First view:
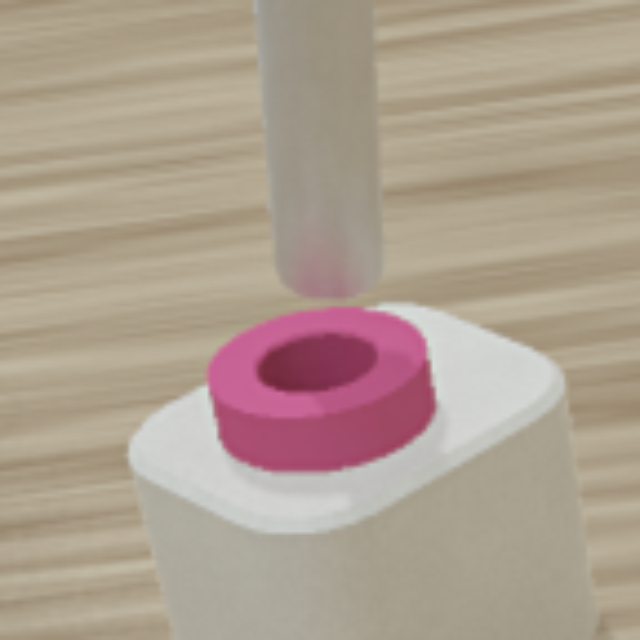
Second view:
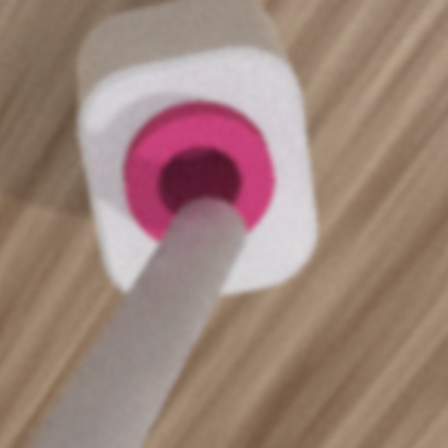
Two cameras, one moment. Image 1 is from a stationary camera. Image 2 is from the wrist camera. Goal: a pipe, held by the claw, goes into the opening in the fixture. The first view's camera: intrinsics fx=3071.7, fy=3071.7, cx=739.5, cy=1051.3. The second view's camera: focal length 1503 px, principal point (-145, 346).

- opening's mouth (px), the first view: (316, 360)
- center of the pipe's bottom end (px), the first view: (329, 263)
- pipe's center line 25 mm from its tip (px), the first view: (317, 54)
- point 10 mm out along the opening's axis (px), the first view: (298, 269)
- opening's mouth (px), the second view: (199, 185)
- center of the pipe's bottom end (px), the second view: (209, 232)
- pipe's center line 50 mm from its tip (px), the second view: (119, 387)
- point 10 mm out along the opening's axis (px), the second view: (204, 212)
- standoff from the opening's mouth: 8.9 mm
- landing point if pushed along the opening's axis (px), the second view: (204, 208)
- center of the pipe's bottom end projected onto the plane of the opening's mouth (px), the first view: (344, 344)
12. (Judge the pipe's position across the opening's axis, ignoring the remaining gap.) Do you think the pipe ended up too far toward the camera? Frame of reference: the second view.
No
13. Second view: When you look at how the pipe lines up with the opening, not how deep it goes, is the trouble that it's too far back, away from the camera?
Yes
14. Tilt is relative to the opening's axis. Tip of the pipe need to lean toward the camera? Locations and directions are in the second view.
Yes
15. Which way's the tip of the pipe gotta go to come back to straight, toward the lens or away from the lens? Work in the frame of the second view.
Toward
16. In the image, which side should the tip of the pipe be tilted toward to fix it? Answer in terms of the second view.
Left
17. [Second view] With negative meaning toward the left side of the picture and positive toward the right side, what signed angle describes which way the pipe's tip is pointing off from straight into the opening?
+16°
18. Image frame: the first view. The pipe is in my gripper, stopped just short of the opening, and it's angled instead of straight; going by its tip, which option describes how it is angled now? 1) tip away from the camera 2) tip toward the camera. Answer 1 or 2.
1
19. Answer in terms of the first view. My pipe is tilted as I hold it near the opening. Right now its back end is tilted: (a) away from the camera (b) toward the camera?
b
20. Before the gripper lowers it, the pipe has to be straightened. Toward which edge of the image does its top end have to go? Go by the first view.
Left
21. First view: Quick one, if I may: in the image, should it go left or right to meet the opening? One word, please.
left
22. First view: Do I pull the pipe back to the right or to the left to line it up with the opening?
left
